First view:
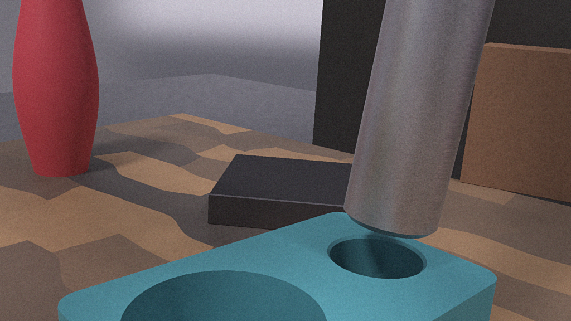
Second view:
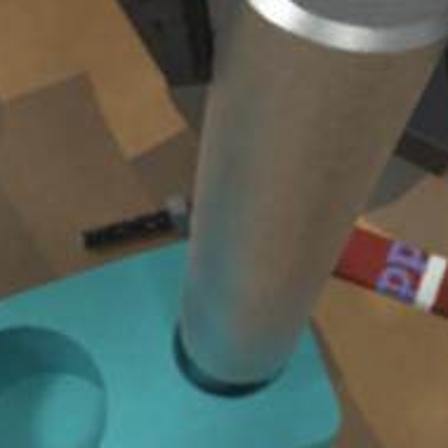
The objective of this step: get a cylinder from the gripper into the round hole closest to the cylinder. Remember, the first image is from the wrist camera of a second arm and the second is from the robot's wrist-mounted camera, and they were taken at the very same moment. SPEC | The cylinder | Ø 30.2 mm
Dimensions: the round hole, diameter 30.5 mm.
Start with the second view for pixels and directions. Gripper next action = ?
Swing the cylinder's upper end 7° left, pivoting on its lower end. Move the cylinder 2.0 mm left and 1.7 mm to the far side. Then guide it straight in.
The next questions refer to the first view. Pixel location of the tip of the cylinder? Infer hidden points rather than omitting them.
[388, 222]
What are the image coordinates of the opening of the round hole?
[376, 255]
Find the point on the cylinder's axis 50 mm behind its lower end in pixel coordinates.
[424, 66]
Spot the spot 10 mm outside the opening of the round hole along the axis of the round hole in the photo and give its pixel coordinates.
[379, 226]
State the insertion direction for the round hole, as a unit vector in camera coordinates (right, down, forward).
[-0.06, 0.96, 0.28]
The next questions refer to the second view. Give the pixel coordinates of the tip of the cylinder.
[239, 330]
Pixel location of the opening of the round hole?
[231, 342]
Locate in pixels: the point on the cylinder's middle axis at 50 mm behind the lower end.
[266, 233]
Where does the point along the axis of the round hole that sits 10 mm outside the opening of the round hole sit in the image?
[231, 327]
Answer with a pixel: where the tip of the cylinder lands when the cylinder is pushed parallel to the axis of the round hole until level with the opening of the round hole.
[239, 348]
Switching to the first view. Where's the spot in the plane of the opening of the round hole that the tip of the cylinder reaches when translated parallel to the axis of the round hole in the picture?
[384, 256]
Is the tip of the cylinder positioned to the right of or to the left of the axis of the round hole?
right
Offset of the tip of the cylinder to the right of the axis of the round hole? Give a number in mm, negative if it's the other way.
2.6
